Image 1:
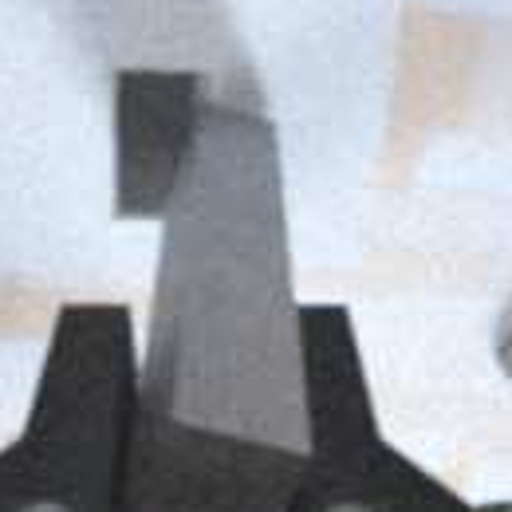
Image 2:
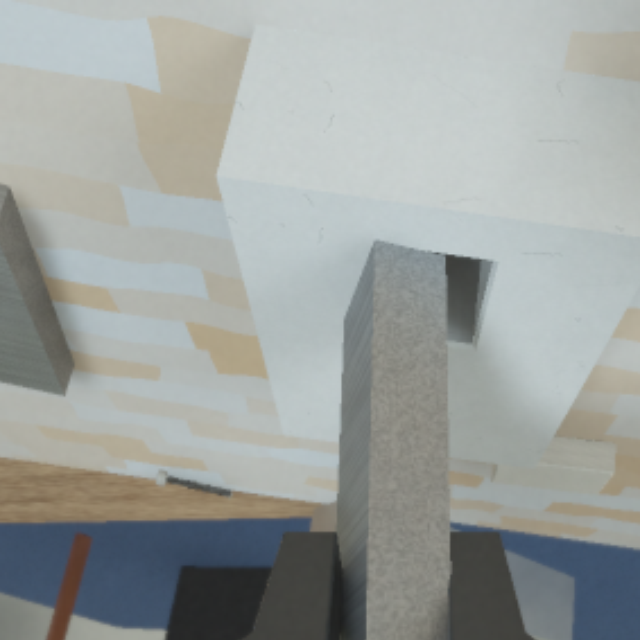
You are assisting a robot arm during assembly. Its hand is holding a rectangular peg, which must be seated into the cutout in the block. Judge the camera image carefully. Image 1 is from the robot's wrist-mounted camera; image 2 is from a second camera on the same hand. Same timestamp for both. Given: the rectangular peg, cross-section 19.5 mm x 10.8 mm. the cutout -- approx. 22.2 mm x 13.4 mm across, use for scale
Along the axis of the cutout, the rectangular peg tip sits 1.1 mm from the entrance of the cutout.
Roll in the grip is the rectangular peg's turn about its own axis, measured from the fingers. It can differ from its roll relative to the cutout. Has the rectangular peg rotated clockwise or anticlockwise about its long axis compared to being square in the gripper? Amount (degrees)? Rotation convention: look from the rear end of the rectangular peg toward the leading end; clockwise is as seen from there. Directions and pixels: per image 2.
Clockwise, 18 degrees

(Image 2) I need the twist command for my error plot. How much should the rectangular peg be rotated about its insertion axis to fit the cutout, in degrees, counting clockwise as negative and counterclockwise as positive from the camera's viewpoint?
15°

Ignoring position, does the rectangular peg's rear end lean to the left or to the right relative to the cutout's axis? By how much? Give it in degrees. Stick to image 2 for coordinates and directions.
Right, 7 degrees

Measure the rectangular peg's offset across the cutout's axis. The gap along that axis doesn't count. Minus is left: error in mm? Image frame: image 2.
-8.1 mm

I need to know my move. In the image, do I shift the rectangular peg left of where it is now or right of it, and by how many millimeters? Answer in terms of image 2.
Right of it, 8.1 mm

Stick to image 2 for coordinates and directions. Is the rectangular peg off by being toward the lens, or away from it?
Toward the lens, 3.3 mm.

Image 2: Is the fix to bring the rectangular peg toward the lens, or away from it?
Away from the lens, 3.3 mm.
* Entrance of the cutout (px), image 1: (163, 145)
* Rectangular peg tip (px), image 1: (218, 171)
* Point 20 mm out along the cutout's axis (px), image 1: (170, 204)
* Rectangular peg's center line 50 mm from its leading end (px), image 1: (210, 374)
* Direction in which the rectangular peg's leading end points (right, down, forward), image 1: [0.00, -0.53, 0.85]
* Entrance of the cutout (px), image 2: (440, 304)
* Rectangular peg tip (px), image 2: (391, 289)
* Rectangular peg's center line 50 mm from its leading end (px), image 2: (387, 599)
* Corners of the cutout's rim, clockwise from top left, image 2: (403, 251), (493, 264), (471, 347), (397, 337)
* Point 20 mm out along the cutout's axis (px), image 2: (427, 413)
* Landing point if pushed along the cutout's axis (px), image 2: (392, 283)
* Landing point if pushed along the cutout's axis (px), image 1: (217, 168)
